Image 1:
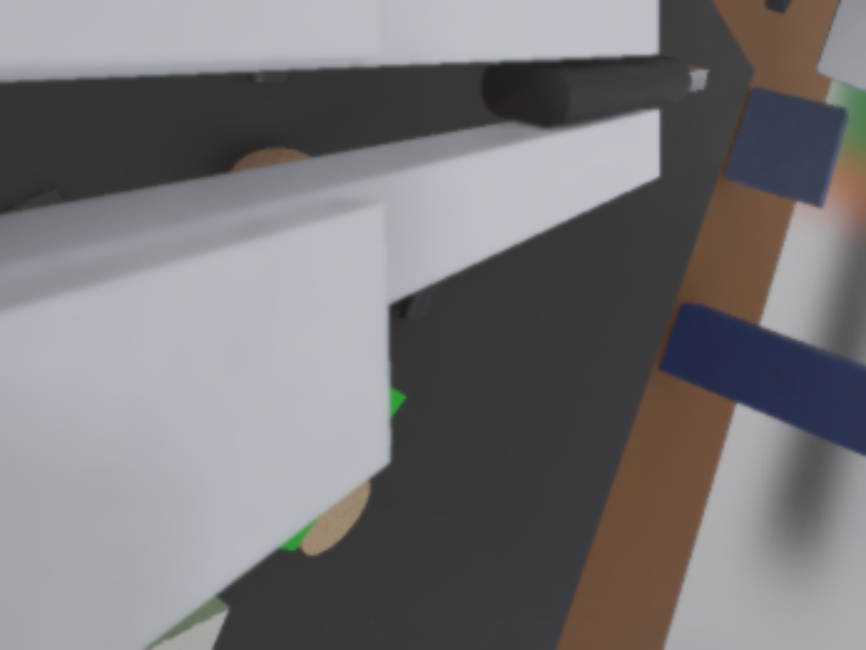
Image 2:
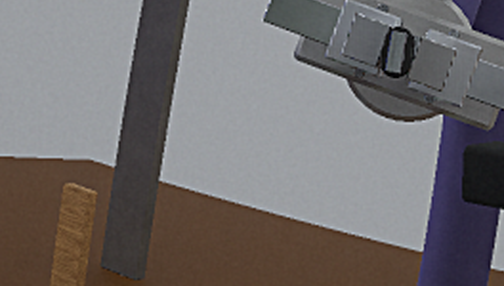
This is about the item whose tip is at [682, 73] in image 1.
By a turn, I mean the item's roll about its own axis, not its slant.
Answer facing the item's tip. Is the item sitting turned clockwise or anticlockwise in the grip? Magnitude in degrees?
anticlockwise, 11 degrees
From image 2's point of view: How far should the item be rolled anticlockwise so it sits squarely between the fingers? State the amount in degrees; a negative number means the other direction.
-11
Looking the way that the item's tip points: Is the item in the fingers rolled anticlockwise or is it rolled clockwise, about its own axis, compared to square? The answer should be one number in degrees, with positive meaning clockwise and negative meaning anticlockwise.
+11
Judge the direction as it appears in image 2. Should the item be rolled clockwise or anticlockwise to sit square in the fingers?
clockwise
